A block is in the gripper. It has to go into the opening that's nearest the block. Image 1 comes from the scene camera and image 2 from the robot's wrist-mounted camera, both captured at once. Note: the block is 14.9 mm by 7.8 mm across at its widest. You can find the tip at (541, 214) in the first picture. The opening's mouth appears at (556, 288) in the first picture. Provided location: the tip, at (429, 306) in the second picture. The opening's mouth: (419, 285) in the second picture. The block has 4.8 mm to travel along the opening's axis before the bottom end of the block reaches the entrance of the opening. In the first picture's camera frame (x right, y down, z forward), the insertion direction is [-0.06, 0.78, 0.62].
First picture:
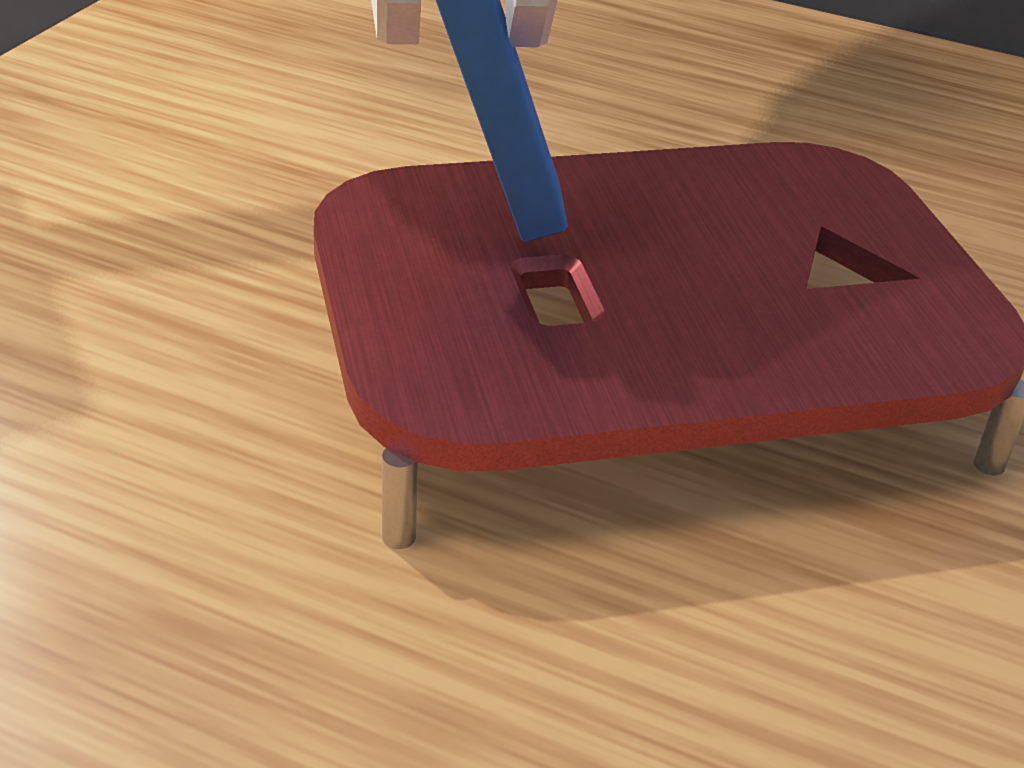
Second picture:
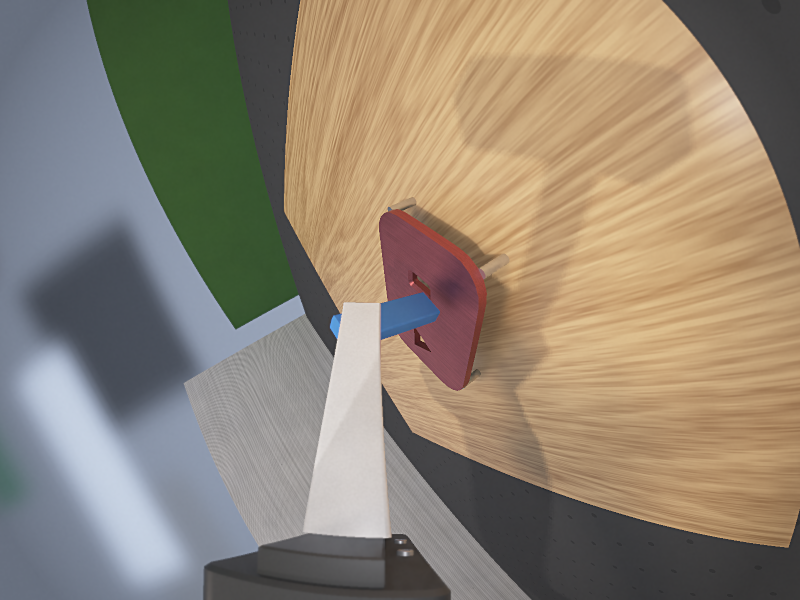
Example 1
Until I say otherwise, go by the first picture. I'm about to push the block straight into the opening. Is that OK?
Not yet. Tilt the block's tail end 19° right and 6° farther from the camera, pivoting on its tip. Roll it 9° counterclockwise, as seen from its tail end. Shift the block 3.4 mm right and 14.2 mm closer to the camera. Then slide it straight in.

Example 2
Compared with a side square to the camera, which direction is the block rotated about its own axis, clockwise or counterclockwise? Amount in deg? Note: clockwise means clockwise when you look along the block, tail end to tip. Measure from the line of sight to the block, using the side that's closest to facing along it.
clockwise, 5°
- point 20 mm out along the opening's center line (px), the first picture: (567, 178)
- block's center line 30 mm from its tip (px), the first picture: (488, 57)
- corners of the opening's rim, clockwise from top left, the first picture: (519, 263), (569, 259), (595, 314), (543, 319)
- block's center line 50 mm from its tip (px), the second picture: (343, 332)
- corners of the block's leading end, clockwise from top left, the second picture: (424, 293), (439, 311), (435, 319), (420, 301)
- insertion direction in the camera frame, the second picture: [0.81, -0.47, 0.36]
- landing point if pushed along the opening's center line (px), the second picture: (437, 301)
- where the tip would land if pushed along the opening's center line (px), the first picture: (539, 238)
